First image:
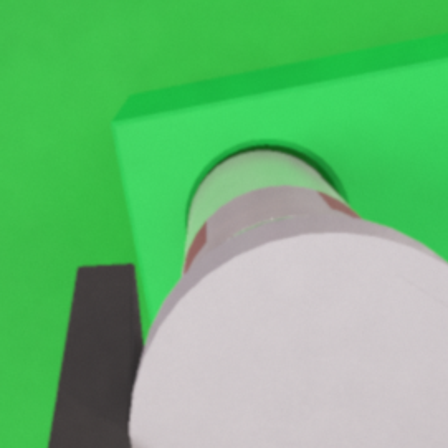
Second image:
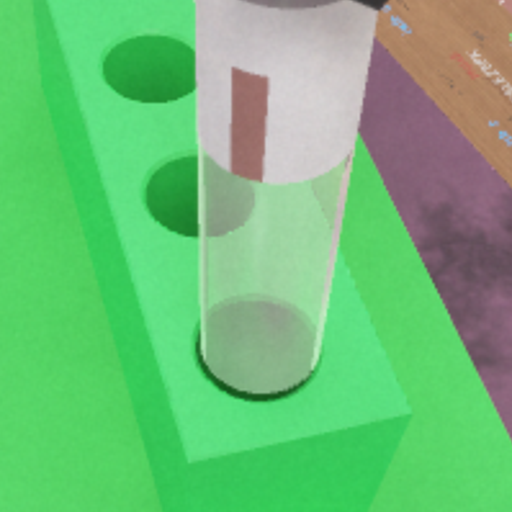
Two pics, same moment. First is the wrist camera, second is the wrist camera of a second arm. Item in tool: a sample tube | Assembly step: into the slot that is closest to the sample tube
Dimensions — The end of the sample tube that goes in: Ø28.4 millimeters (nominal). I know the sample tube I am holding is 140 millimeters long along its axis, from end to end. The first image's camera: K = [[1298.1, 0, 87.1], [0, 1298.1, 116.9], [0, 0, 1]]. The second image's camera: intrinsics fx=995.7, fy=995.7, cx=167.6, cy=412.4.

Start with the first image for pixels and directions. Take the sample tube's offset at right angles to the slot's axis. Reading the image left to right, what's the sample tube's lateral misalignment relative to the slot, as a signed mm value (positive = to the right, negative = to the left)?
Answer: -0.8 mm
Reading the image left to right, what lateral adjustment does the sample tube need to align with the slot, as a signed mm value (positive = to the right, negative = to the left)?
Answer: +0.8 mm
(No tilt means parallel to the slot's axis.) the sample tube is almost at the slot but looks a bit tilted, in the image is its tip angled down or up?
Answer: its tip is angled down.
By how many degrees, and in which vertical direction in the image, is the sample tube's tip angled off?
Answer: 3° down
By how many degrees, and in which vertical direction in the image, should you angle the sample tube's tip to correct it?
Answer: 3° up
